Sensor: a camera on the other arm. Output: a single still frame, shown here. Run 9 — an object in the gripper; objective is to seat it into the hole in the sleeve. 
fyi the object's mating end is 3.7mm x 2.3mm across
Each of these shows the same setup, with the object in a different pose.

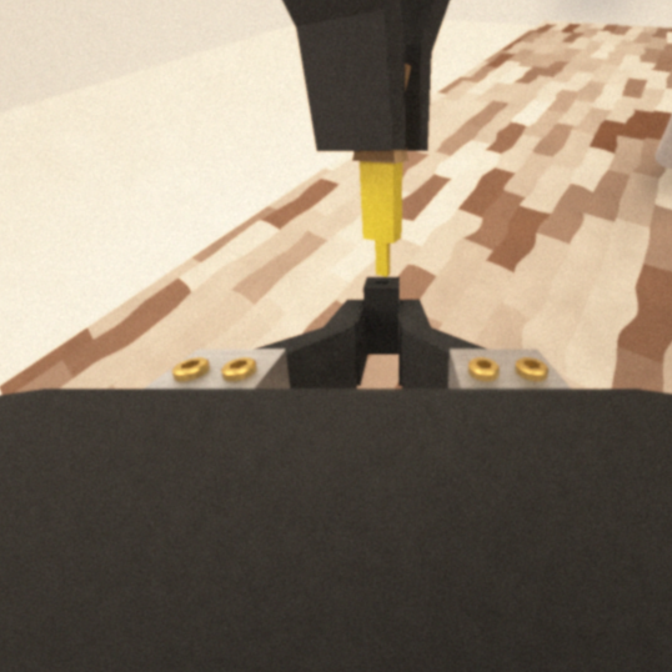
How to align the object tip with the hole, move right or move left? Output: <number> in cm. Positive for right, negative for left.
0.0
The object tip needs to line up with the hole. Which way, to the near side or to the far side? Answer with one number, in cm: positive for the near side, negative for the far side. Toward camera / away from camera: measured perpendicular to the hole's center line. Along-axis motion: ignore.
-0.3
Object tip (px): [383, 274]
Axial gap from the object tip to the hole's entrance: 0.4 cm

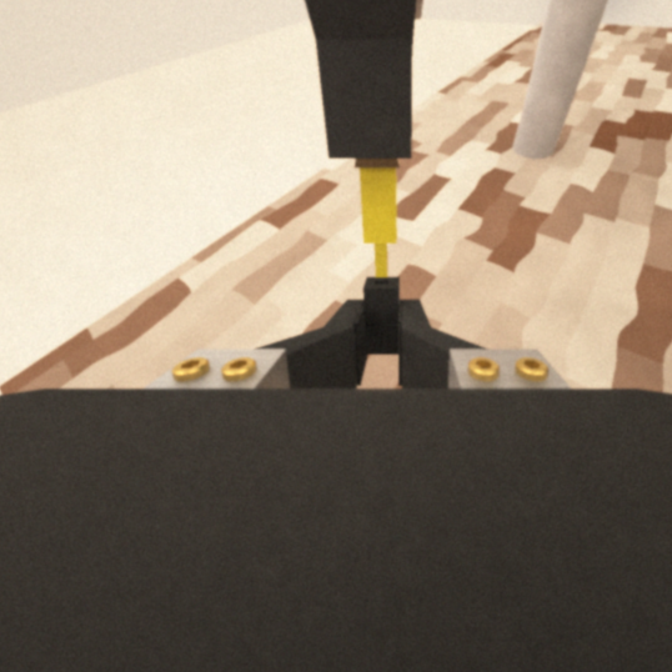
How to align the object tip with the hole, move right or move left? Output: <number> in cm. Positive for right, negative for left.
0.0
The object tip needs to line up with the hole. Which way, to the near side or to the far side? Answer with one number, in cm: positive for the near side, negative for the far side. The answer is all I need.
0.0
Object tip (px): [381, 276]
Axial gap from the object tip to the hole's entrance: 0.2 cm

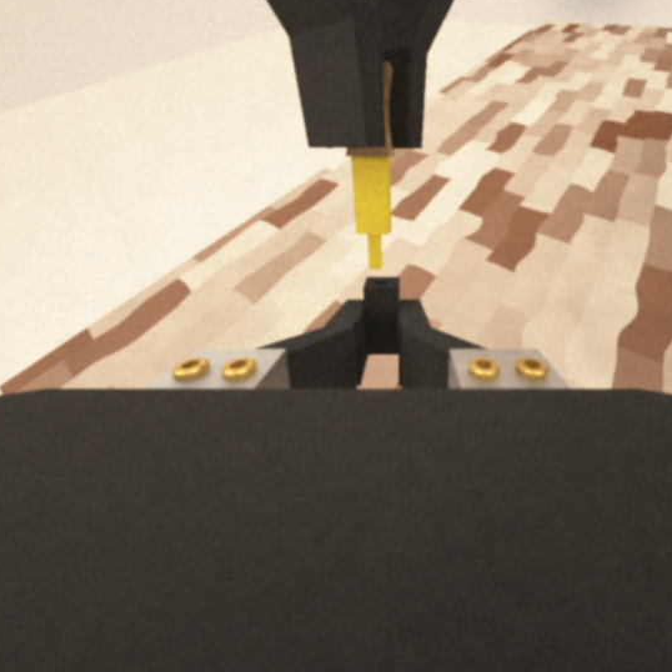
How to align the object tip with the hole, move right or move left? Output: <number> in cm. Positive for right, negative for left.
0.2
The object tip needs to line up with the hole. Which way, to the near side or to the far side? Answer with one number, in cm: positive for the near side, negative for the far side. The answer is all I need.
0.0
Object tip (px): [375, 268]
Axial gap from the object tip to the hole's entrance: 0.5 cm

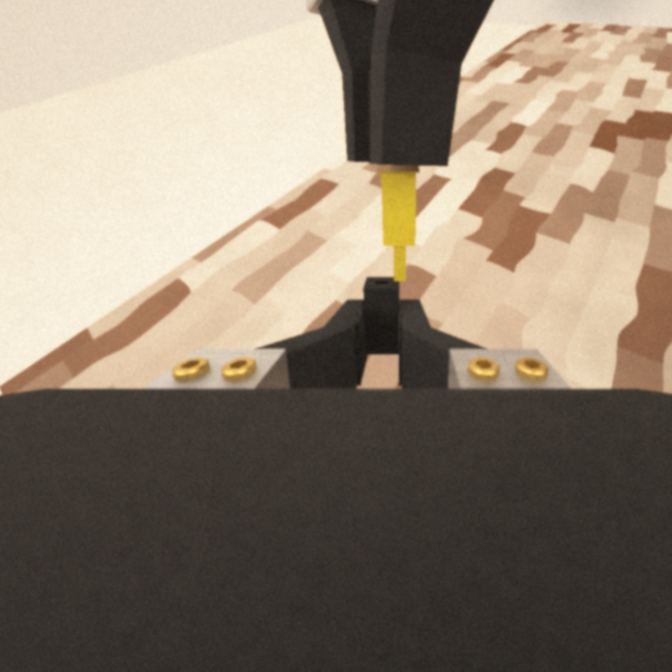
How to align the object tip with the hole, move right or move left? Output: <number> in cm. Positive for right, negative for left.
-0.6
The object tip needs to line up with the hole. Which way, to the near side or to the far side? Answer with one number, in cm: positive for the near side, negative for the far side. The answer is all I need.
0.0
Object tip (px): [400, 280]
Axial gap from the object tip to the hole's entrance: 0.1 cm

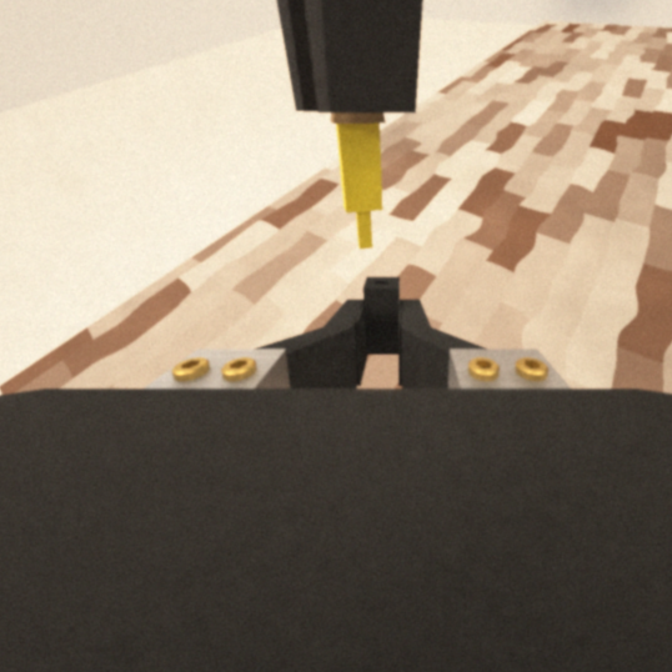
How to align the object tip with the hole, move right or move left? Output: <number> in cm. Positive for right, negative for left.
0.4
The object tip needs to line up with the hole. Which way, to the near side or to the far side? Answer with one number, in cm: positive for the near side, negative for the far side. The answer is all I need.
-0.3
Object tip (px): [365, 247]
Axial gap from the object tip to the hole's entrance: 1.2 cm
